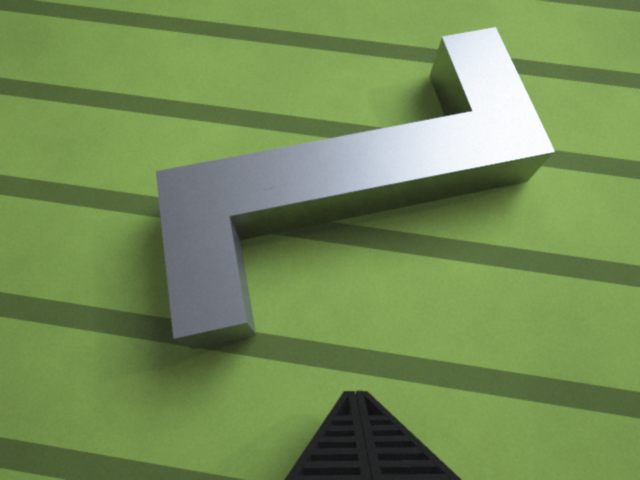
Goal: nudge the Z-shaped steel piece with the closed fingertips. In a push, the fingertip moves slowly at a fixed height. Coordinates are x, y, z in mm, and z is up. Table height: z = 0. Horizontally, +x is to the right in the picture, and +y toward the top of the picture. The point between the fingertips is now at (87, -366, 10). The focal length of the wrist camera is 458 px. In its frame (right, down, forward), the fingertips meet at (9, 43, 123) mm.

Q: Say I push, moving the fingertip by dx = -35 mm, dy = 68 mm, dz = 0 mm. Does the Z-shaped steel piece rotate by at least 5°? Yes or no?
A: Yes
